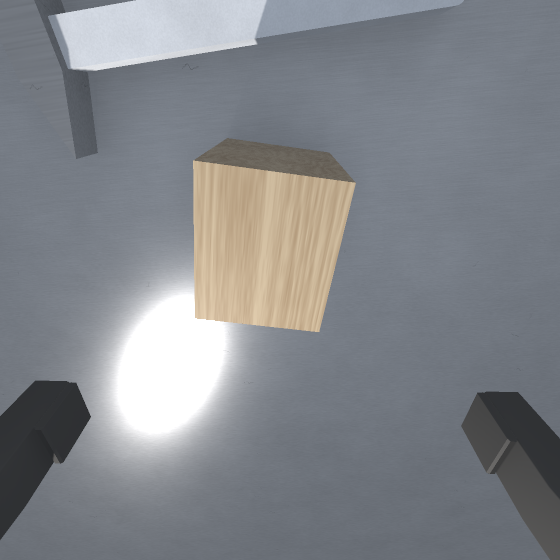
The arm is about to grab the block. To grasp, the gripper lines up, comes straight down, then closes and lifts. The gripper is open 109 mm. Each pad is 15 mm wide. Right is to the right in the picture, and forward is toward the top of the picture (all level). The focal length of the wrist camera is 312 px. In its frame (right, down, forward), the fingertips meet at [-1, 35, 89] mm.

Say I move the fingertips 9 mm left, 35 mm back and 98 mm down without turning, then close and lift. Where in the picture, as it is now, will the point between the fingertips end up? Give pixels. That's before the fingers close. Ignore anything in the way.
[265, 307]

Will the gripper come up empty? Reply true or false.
true
